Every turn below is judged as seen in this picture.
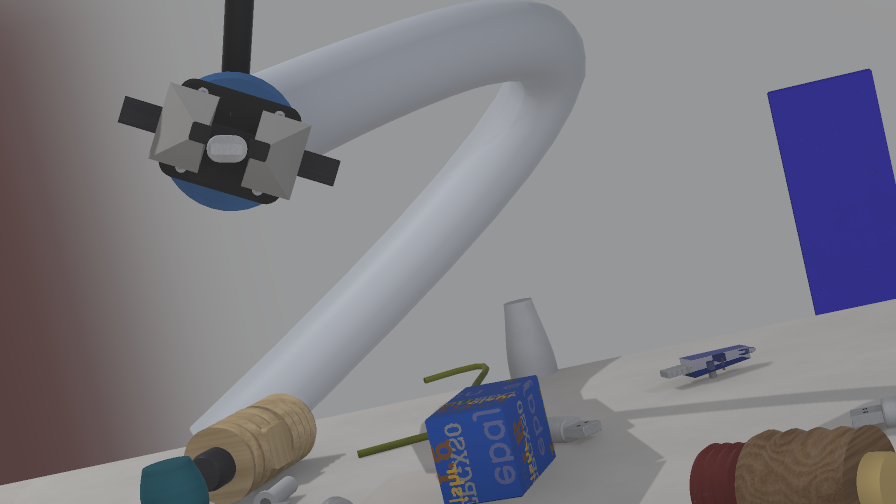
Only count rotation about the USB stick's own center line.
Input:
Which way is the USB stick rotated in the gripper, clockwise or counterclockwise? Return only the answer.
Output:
Counterclockwise
